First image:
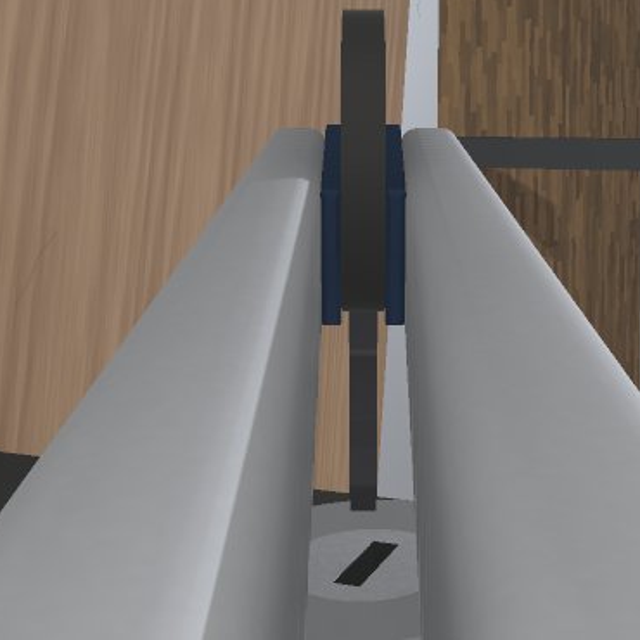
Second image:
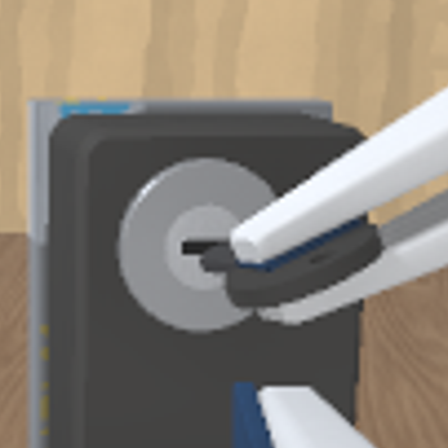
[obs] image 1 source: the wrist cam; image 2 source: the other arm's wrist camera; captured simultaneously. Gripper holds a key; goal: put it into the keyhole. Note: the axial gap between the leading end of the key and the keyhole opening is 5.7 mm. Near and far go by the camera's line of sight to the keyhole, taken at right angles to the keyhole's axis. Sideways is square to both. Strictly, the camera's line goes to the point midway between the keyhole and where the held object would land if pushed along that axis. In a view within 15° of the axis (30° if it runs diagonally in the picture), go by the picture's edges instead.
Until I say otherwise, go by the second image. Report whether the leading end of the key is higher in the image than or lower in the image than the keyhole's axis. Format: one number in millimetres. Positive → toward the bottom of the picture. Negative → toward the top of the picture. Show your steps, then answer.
Tip at [215, 253], keyhole at [206, 247]
Gap along the axis ≈ 5.7 mm
Pushed straight in, it lands at [206, 247]
Its miss has a component of 0.4 px toward the bottom of the picture
Scale that way ≈ 5.76 px/mm
Offset = 0.4 / 5.76 = 0.1 mm
Final answer: 0.1

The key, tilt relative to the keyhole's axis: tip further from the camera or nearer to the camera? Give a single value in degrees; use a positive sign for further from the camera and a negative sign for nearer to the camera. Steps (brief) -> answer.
Tip at [215, 253]
30 mm back along its center line: [296, 264]
If it were straight, that would be at [271, 286]
The difference has a component of 10.9 px further from the camera
At about 6.04 px/mm, that's 10.9 / 6.04 = 1.8 mm
Its tail end leans asin(1.8 / 30) = 3° that way, so its tip points nearer to the camera
Final answer: -3

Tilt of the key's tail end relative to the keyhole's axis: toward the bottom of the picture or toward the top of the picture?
Up

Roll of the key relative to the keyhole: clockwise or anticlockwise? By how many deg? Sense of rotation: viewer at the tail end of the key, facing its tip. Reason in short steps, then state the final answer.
Across its tip, its midline runs from [213, 247] to [218, 259]
Matched to the keyhole, that would run from [215, 246] to [215, 260]
So it's rolled about 23° anticlockwise
Final answer: Anticlockwise, 23 deg
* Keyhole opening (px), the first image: [366, 563]
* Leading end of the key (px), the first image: [363, 503]
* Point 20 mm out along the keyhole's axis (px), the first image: [355, 347]
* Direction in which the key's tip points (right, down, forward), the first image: [0.00, 0.95, 0.32]
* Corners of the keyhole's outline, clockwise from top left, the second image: [181, 240], [232, 239], [231, 254], [180, 255]
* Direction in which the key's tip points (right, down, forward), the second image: [-0.34, -0.16, 0.93]
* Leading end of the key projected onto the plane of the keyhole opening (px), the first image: [366, 563]

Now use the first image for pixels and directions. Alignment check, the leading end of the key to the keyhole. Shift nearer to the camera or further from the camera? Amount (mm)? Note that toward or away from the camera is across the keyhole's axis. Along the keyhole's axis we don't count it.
0.0 mm
